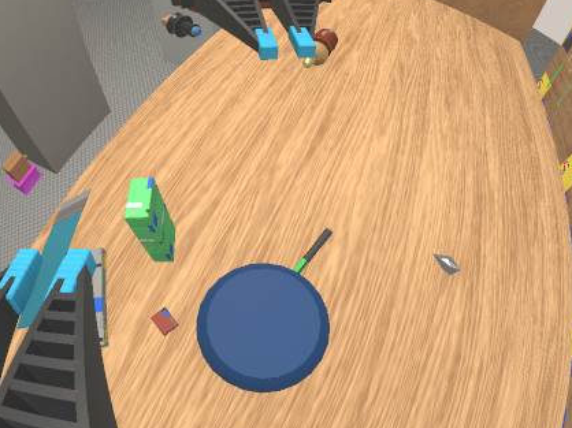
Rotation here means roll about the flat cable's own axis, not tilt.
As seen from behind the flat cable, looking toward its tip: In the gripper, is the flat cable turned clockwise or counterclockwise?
counterclockwise
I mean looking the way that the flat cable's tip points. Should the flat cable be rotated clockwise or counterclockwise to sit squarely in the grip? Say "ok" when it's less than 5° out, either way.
clockwise
